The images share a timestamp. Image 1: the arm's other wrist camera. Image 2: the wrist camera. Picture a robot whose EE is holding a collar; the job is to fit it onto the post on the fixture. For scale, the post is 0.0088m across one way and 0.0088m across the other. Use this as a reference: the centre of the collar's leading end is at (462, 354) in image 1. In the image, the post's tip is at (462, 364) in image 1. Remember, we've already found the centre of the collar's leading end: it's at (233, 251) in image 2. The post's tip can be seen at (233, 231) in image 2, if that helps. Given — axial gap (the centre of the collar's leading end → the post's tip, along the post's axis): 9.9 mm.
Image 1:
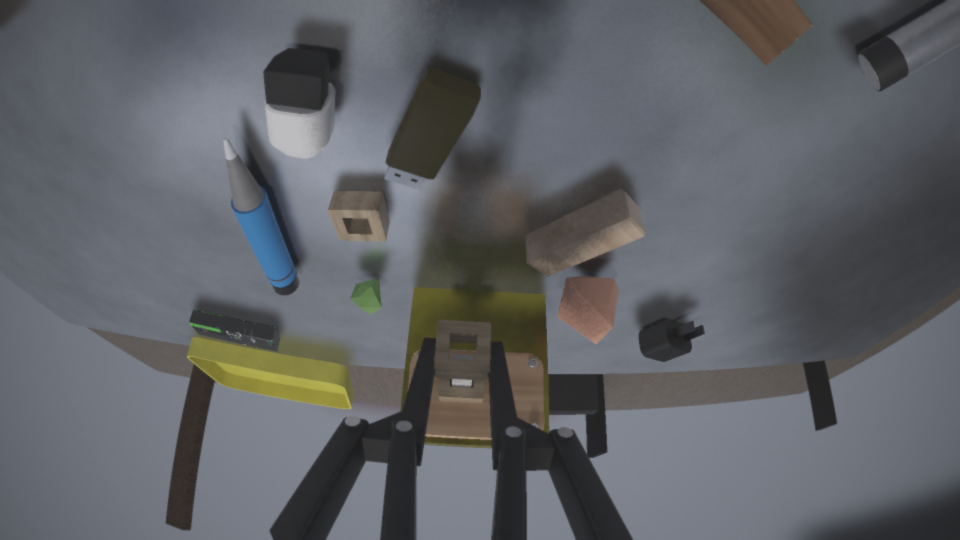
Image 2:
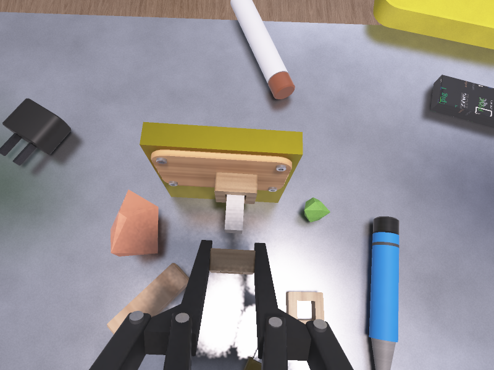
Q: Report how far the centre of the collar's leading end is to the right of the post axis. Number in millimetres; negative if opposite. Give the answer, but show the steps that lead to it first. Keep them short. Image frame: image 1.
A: Leading end at (462, 354), post at (462, 364)
Gap along the axis ≈ 9.9 mm
Pushed straight on, it lands at (462, 362)
Its miss has a component of 0.7 px to the left
Scale that way ≈ 2.37 px/mm
Offset = 0.7 / 2.37 = 0.3 mm
Final answer: -0.3
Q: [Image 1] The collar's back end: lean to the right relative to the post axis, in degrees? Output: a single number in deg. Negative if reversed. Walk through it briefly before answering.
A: Leading end at (462, 354)
10 mm back along its center line: (463, 346)
If it were straight, that would be at (463, 346)
The difference has a component of 0.0 px to the right
At about 2.64 px/mm, that's 0.0 / 2.64 = 0.0 mm
Its back end leans asin(0.0 / 10) = 0° that way
Final answer: 0
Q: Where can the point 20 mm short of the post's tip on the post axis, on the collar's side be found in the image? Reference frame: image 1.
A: (463, 348)
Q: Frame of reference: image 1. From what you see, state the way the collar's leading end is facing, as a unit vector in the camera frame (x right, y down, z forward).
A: [-0.06, 0.52, 0.85]
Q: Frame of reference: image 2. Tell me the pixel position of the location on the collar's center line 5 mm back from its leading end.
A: (232, 262)
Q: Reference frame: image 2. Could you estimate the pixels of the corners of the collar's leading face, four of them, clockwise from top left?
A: (210, 248), (255, 250), (252, 255), (212, 253)
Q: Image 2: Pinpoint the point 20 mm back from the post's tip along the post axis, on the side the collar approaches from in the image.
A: (231, 272)
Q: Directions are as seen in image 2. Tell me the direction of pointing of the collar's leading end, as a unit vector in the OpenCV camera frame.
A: [0.05, -0.95, 0.31]
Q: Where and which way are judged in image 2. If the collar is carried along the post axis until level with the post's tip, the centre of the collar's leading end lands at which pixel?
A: (234, 231)
